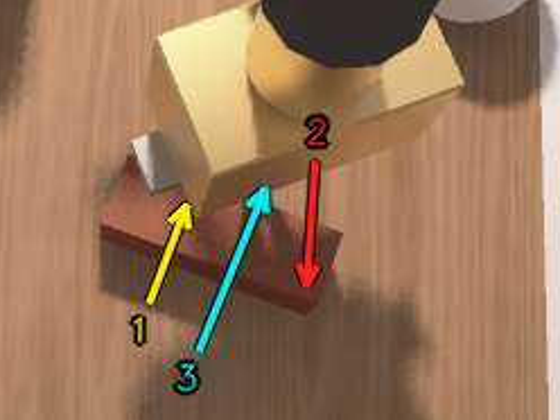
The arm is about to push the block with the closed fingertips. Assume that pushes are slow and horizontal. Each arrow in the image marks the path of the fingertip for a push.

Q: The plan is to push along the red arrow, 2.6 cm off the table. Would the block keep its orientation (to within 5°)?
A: No.
